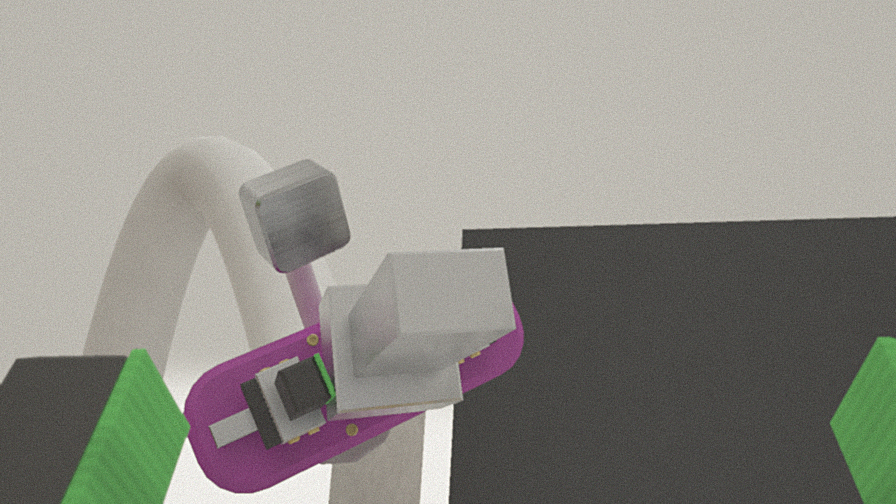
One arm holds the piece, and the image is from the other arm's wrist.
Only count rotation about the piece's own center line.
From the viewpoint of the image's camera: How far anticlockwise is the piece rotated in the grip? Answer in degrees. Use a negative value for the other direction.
-19
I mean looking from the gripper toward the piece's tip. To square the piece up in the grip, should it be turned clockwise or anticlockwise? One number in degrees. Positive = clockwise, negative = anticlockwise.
19
